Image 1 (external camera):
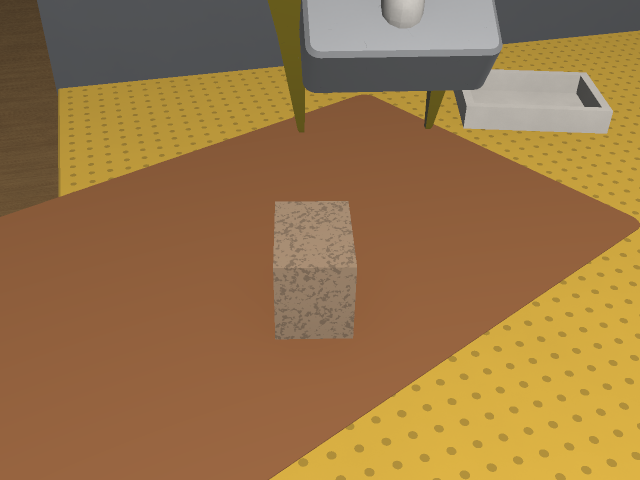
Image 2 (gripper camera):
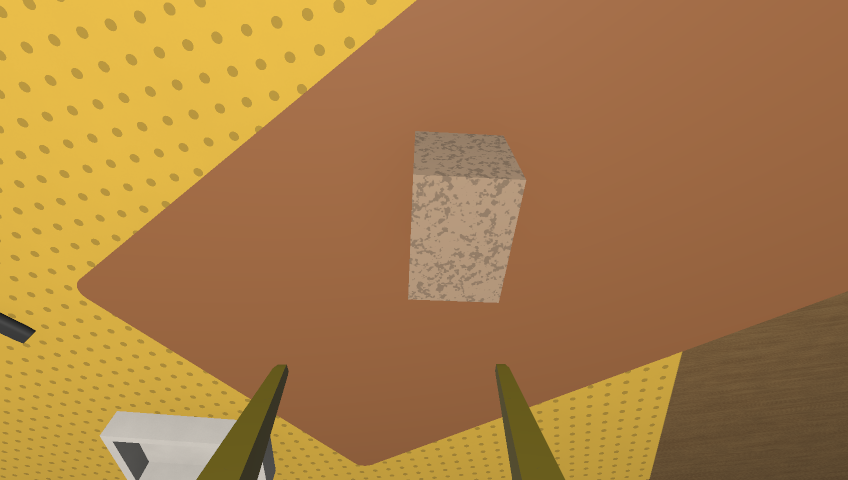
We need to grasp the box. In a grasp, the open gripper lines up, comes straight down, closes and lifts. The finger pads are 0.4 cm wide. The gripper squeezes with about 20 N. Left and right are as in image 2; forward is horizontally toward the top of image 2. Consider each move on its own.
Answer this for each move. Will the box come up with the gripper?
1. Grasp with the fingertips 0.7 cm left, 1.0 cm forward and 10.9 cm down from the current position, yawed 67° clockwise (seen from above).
No
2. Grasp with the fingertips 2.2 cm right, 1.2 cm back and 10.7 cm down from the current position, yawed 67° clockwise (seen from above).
No
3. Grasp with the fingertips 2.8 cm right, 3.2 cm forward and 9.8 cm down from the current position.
Yes
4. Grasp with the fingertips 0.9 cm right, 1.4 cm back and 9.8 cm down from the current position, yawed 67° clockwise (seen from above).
No
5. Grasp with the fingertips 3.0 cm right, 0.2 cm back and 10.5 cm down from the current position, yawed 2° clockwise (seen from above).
Yes
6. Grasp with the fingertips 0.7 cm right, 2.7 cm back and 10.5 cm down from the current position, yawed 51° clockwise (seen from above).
No
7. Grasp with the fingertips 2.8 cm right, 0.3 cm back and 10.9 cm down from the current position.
Yes
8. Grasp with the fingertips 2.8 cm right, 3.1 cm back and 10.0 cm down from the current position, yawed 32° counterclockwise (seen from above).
No
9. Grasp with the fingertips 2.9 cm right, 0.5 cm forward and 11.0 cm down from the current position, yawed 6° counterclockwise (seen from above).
Yes
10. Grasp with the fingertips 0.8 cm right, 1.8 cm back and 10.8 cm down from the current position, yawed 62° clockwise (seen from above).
No
